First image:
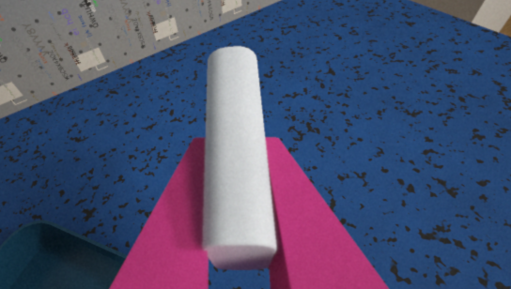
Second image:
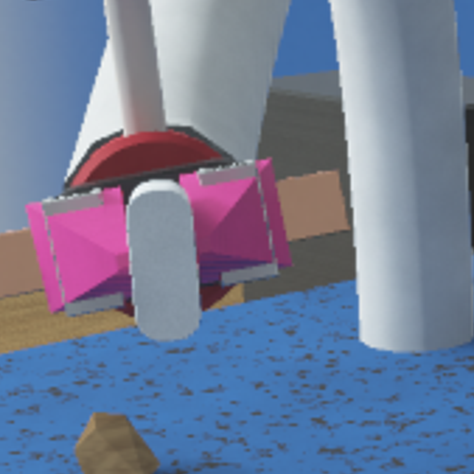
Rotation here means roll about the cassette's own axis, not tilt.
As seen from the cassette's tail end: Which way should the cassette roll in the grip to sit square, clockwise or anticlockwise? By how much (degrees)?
Clockwise, 6.8°
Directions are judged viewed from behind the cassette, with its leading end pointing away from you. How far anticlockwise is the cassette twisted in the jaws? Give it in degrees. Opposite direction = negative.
6.8
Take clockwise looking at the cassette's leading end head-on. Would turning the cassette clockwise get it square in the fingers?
No
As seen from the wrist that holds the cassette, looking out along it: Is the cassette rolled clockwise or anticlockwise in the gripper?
Anticlockwise
